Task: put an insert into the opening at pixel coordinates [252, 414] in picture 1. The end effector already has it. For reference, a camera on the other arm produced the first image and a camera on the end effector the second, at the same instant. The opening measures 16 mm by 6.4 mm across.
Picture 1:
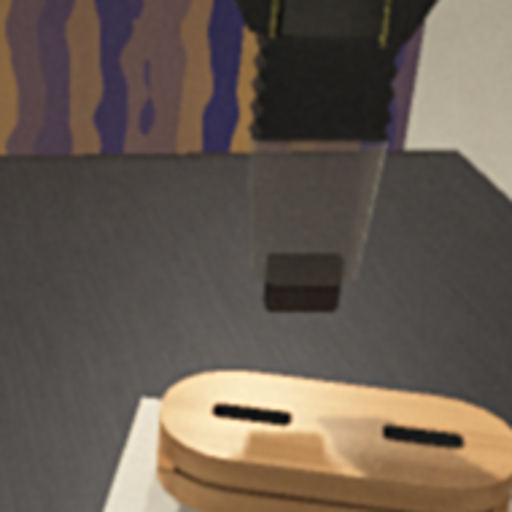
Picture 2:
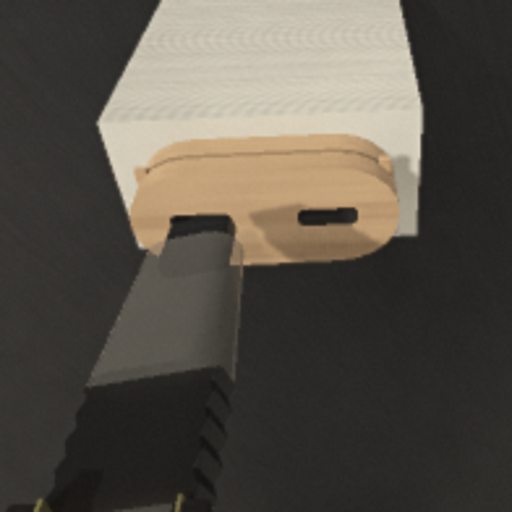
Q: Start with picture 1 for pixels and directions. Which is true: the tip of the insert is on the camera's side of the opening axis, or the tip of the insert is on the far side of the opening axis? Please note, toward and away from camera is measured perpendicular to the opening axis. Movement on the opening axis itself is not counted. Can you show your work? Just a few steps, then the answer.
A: Picture 1: leading end at (300, 307), opening at (252, 414)
Picture 2: leading end at (203, 226), opening at (200, 222)
Let g be the gap along the axis, d the offset away from picture 1's camera, and s the offset to the right in picture 1
s ≈ 6.9 mm
In picture 1 it looks 22.5 mm out along the axis: 0.87 g + 0.49 d - 0.01 s = 22.5
In picture 2 it looks 0.7 mm out along the axis: 0.77 g - 0.6 d - 0.22 s = 0.7
Solving: g = 16.3 mm, d = 17.2 mm
Final answer: far side
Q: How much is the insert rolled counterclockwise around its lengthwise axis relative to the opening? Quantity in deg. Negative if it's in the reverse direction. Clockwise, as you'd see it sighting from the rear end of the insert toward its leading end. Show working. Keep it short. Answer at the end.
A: Across its leading end, its midline runs from (265, 307) to (335, 306)
Matched to the opening, that would run from (265, 303) to (336, 310)
So it's rolled about 14° counterclockwise
Final answer: 14
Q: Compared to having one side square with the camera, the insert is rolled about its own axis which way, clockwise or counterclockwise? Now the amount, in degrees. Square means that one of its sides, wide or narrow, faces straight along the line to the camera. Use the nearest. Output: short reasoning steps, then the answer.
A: Across its leading end, its midline runs from (265, 307) to (335, 306)
Square to the camera, that would run from (265, 303) to (336, 310)
So it's rolled about 12° counterclockwise
Final answer: counterclockwise, 12°
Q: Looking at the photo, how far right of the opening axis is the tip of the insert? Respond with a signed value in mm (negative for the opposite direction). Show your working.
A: Leading end at (300, 307), opening at (252, 414)
Gap along the axis ≈ 16.2 mm
Pushed straight in, it lands at (290, 378)
Its miss has a component of 34.0 px right
Scale that way ≈ 4.94 px/mm
Offset = 34.0 / 4.94 = 6.9 mm
Final answer: 6.9
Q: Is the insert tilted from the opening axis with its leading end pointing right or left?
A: right
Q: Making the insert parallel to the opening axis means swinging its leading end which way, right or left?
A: left
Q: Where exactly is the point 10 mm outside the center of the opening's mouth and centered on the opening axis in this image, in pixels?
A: (257, 369)
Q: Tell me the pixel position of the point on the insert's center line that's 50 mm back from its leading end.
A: (326, 52)
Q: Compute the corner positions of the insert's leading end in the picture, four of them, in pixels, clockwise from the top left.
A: (263, 301), (333, 301), (337, 312), (267, 312)
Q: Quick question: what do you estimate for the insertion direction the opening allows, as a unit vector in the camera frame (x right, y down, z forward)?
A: [-0.06, 0.82, 0.58]
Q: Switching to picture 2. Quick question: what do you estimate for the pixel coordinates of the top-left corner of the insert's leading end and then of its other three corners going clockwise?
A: (169, 225), (228, 213), (237, 228), (179, 239)
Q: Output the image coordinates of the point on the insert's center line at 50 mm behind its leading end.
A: (133, 489)
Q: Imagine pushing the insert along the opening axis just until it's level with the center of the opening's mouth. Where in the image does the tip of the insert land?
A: (215, 174)
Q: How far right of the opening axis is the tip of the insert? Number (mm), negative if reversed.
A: 0.8
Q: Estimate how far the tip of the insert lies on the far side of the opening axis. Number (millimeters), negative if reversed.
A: -18.3
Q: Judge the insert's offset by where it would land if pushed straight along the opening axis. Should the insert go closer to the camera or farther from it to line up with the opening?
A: Farther
